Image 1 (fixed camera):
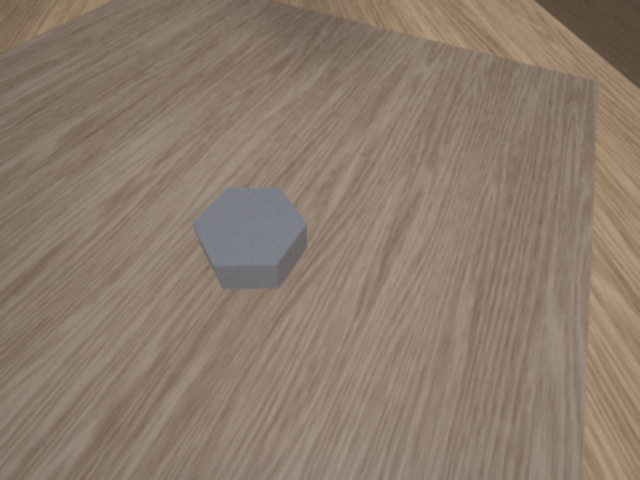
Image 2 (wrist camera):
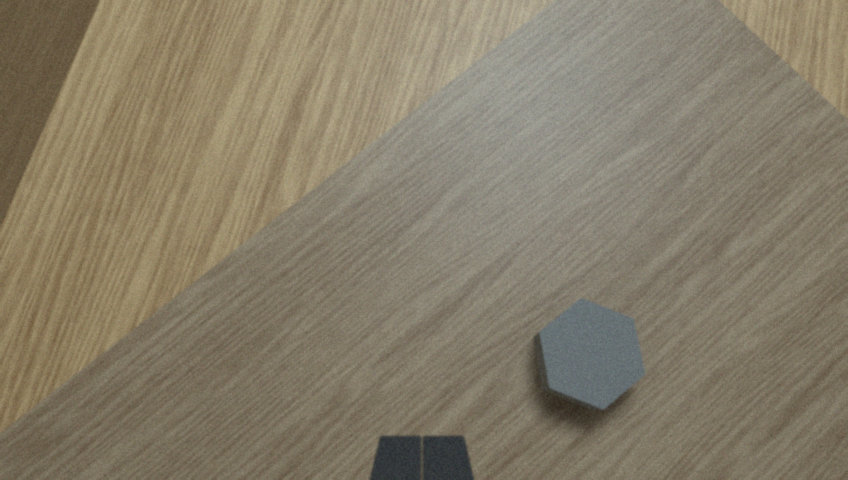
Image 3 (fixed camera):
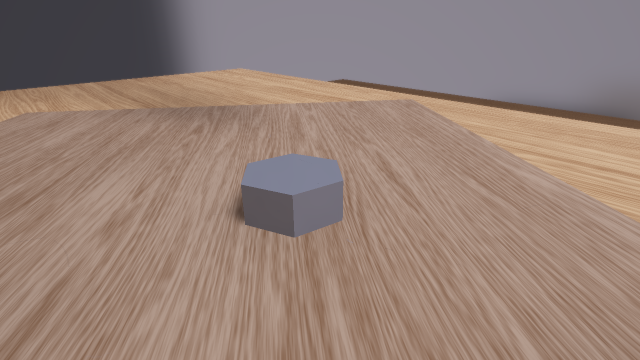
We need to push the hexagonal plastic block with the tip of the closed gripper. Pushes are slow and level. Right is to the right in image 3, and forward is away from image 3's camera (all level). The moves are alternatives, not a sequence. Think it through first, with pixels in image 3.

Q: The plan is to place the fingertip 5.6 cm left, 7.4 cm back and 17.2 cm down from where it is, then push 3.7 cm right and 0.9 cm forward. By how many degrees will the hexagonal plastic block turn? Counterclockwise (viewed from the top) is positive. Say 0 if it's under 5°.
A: Center of mass: (293, 190)
Path: (209, 185) to (281, 178)
Looking along the push, its line passes 2.4 cm left of the center of mass.
Pushing on the left turns it clockwise.
Answer: -21

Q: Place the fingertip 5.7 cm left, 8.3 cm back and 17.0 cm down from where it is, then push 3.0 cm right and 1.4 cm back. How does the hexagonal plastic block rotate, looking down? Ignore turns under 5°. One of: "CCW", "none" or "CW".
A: Center of mass: (293, 190)
Path: (202, 190) to (258, 201)
Looking along the push, its line passes 1.4 cm right of the center of mass.
Pushing on the right turns it counterclockwise.
Answer: CCW

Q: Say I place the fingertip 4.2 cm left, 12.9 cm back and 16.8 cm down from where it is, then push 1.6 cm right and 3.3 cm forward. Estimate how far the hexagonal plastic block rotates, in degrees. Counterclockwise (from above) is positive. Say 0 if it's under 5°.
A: Center of mass: (293, 190)
Path: (205, 236) to (259, 198)
Looking along the push, its line passes 1.0 cm left of the center of mass.
Pushing on the left turns it clockwise.
Answer: -19

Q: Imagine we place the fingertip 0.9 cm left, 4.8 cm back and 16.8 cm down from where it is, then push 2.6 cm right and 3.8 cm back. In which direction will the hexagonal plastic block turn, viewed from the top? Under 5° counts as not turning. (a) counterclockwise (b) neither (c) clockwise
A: Center of mass: (293, 190)
Path: (300, 160) to (348, 186)
Looking along the push, its line passes 2.3 cm left of the center of mass.
Pushing on the left turns it clockwise.
Answer: c

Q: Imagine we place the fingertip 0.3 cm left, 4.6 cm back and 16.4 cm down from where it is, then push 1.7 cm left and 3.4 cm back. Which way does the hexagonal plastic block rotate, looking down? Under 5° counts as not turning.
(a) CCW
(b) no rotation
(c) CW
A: Center of mass: (293, 190)
Path: (310, 153) to (276, 176)
Looking along the push, its line passes 1.1 cm right of the center of mass.
Pushing on the right turns it counterclockwise.
Answer: a

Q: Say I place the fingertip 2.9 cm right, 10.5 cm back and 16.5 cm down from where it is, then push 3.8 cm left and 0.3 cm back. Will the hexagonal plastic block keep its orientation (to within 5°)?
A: Center of mass: (293, 190)
Path: (382, 197) to (296, 201)
Looking along the push, its line passes 2.0 cm left of the center of mass.
Pushing on the left turns it clockwise.
Answer: No
